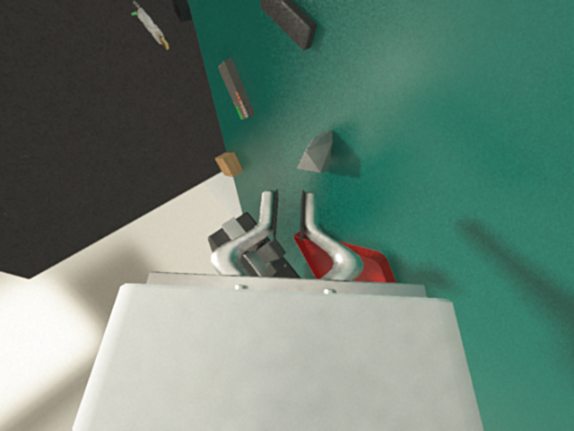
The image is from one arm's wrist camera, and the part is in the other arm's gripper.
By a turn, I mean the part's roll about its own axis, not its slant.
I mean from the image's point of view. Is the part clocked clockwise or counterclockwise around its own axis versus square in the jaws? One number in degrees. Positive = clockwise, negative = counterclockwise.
0.0

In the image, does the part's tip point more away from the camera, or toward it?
Toward
